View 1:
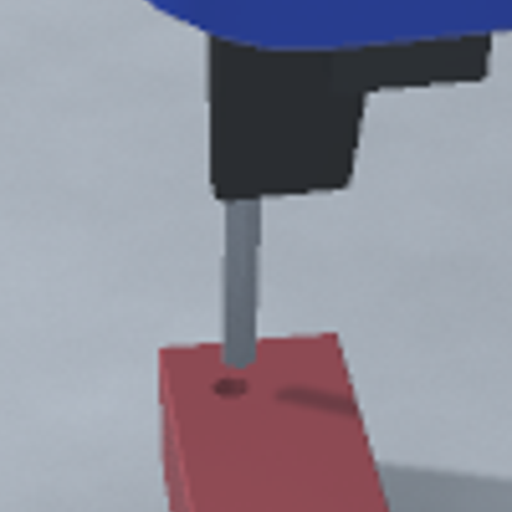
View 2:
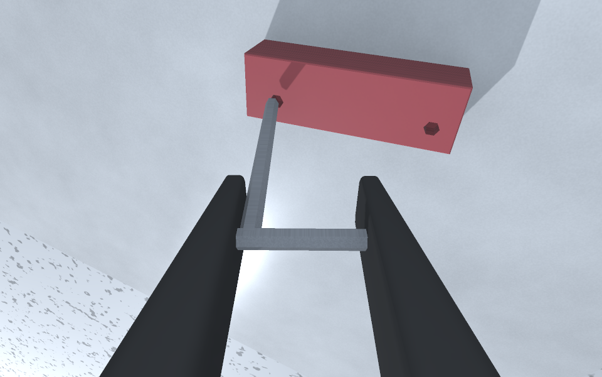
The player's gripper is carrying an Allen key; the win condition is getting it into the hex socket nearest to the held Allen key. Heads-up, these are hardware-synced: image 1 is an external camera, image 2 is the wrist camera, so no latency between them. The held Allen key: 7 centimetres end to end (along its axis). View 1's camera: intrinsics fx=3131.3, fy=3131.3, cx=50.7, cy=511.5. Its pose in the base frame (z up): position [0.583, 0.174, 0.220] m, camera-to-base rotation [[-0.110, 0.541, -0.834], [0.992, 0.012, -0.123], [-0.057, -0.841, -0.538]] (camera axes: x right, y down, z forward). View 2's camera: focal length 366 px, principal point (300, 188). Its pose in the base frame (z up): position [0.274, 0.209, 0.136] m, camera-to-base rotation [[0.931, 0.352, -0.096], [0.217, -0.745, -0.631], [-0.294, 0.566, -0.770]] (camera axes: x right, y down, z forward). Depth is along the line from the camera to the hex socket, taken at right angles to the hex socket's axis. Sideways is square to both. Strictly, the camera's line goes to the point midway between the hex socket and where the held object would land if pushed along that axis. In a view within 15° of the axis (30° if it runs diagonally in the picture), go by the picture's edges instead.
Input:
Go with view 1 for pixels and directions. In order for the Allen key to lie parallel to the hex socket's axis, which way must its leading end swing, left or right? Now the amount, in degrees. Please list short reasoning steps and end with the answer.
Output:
Leading end at (238, 357)
20 mm back along its center line: (242, 243)
If it were straight, that would be at (234, 215)
The difference has a component of 7.0 px right
At about 8.25 px/mm, that's 7.0 / 8.25 = 0.8 mm
Its rear end leans asin(0.8 / 20) = 2° that way, so its leading end points left
So: 2 degrees right
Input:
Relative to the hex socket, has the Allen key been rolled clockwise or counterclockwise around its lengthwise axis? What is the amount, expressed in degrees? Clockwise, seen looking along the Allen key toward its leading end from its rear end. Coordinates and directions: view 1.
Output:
3 degrees counterclockwise
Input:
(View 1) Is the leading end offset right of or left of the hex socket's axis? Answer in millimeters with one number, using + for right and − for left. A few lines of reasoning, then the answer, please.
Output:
Leading end at (238, 357), hex socket at (231, 387)
Gap along the axis ≈ 4.2 mm
Pushed straight in, it lands at (239, 386)
Its miss has a component of 7.9 px right
Scale that way ≈ 7.93 px/mm
Offset = 7.9 / 7.93 = 1.0 mm
So: 1.0
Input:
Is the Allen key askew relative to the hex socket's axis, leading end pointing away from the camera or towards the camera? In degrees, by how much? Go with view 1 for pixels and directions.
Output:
17 degrees away
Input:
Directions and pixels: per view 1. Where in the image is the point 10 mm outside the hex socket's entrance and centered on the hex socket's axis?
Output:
(229, 318)
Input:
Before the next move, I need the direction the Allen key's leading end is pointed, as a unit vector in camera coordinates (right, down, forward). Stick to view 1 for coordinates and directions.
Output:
[0.02, 0.65, 0.76]
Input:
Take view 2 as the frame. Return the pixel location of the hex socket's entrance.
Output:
(276, 101)
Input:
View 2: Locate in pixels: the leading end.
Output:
(272, 103)
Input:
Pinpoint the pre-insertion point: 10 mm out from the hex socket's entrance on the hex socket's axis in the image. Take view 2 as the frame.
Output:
(266, 112)
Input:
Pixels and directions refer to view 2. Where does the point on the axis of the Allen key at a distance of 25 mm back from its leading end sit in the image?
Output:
(266, 137)
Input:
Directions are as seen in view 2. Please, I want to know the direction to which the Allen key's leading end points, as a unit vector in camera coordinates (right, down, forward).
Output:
[0.01, -0.59, 0.80]
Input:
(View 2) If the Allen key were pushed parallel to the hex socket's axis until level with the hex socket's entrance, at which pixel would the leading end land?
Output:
(276, 98)
